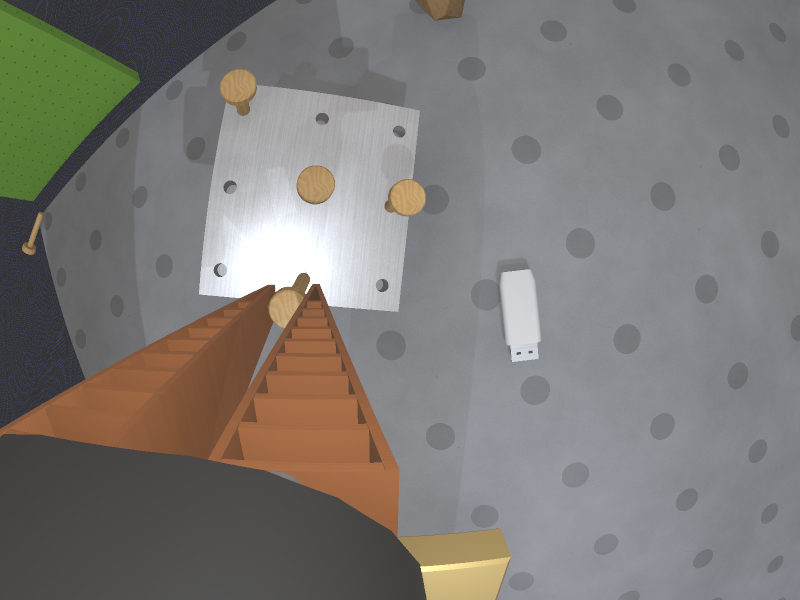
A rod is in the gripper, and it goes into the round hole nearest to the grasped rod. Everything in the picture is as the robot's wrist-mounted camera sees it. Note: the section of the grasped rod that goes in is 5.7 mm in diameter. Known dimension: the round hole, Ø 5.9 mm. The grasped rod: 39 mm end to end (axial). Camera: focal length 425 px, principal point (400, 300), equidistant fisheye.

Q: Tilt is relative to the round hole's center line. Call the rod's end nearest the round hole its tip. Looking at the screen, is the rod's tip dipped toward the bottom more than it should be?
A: No
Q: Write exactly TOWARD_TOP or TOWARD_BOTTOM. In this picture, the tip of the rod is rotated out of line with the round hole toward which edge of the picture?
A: TOWARD_TOP
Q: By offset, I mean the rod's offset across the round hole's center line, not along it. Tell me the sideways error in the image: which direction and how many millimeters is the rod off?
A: Right, 0.7 mm
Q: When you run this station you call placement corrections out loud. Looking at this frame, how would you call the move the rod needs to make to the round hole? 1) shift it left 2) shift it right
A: 1
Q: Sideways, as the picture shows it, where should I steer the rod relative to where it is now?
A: Further left
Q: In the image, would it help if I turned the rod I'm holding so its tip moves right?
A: No
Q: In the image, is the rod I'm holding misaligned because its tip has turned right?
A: Yes
